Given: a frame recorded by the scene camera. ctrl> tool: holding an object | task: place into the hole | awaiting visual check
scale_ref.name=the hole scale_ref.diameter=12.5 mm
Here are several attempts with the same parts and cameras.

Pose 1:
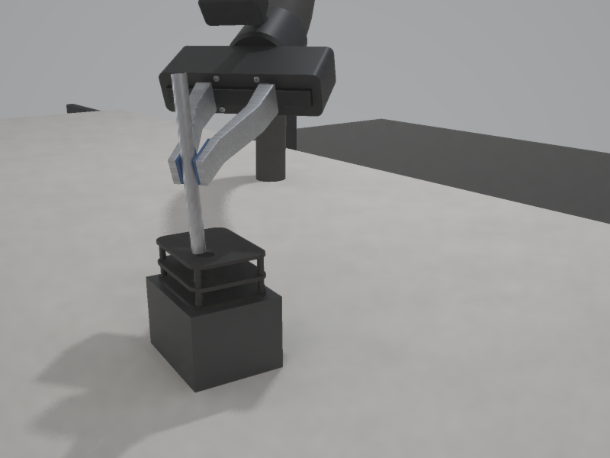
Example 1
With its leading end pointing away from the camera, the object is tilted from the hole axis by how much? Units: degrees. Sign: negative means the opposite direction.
-2
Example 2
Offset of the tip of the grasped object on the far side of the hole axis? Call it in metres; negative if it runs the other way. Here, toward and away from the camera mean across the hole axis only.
-0.0005

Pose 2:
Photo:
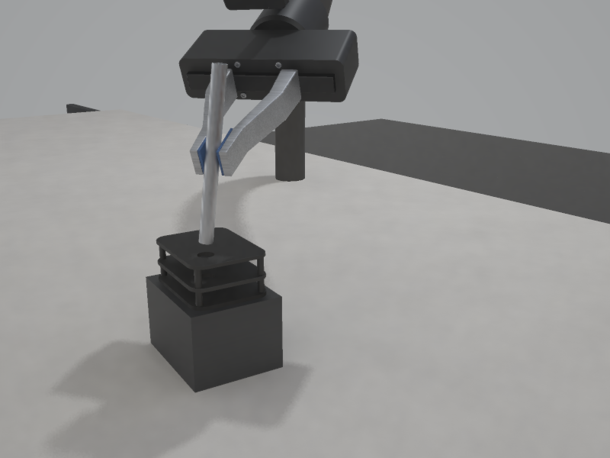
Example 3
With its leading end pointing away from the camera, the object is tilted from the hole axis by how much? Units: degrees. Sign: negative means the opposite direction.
3
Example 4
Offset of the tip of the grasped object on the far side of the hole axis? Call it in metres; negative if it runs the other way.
-0.0015

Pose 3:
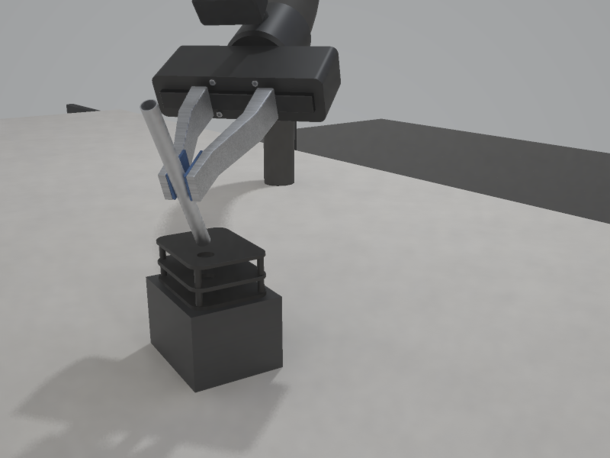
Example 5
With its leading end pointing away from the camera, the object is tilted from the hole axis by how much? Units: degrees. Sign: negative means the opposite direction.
32
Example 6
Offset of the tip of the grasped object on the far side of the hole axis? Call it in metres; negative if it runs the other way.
-0.0026

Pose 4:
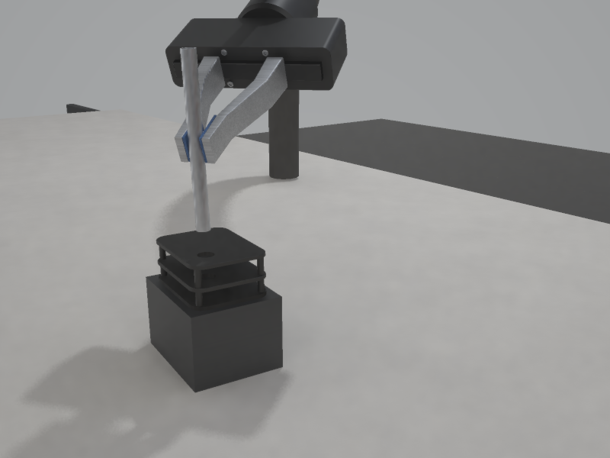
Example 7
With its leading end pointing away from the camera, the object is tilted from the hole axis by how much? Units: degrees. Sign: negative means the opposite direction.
4
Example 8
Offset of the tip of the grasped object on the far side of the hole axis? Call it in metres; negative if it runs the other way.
-0.0021

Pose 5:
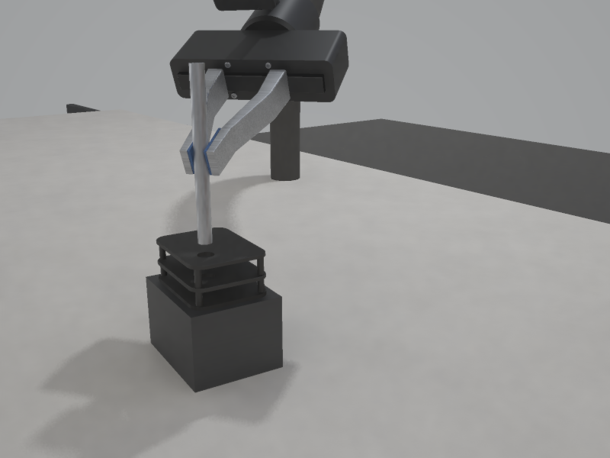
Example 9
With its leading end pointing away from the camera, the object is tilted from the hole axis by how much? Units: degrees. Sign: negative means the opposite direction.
0
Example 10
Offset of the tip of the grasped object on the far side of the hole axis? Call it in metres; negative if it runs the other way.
0.0000

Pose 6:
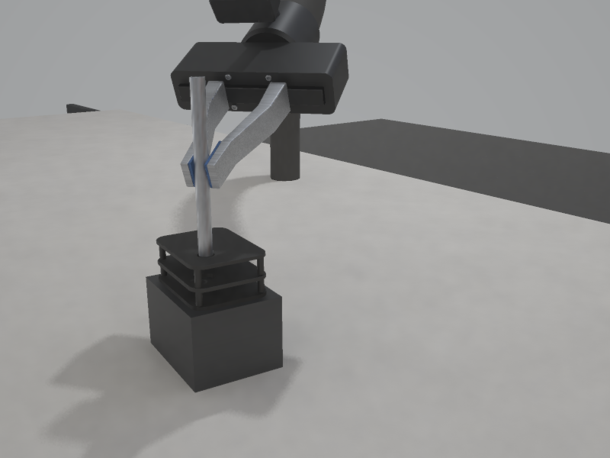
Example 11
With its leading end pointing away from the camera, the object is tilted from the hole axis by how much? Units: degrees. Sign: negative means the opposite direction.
0
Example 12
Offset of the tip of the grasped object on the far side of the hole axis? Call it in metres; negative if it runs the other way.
0.0001
